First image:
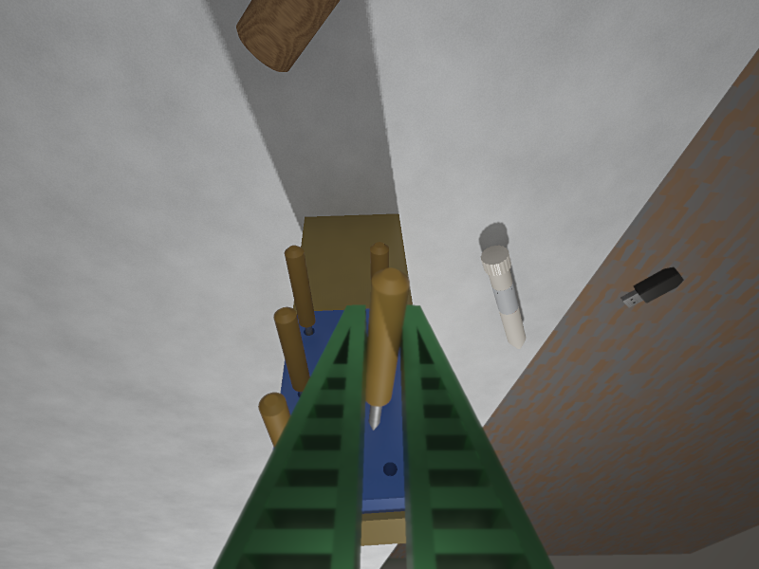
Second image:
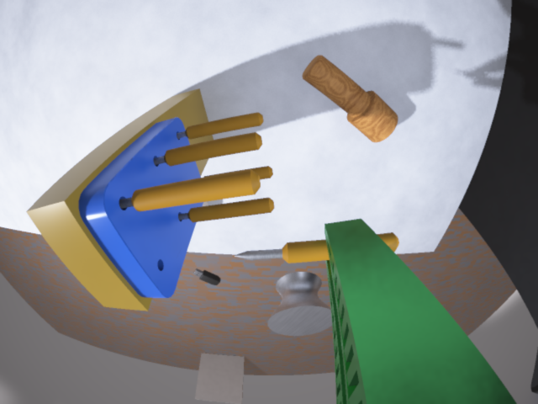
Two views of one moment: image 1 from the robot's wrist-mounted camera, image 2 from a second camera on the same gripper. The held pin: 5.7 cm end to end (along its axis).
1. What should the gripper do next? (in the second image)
Swing the held pin's rear end 3° up in the image and 3° toward the camera, pivoting on its tip. Shift the held pin 1.6 mm down in the image and 5.5 mm away from the camera. Then push it straight in.
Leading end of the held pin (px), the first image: (373, 429)
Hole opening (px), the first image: (390, 469)
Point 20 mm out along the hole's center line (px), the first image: (390, 441)
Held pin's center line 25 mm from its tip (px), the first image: (379, 377)
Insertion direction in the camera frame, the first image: [0.00, 0.71, 0.70]
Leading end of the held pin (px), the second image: (234, 255)
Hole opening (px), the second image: (160, 265)
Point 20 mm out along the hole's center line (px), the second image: (206, 262)
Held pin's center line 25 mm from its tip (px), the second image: (309, 251)
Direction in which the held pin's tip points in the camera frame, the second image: [-1.00, 0.07, 0.07]
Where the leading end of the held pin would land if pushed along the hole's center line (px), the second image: (152, 261)
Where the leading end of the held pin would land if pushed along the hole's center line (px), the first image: (375, 477)
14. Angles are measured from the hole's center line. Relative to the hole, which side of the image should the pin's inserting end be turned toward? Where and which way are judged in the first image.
Right
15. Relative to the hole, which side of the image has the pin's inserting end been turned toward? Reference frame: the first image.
Left
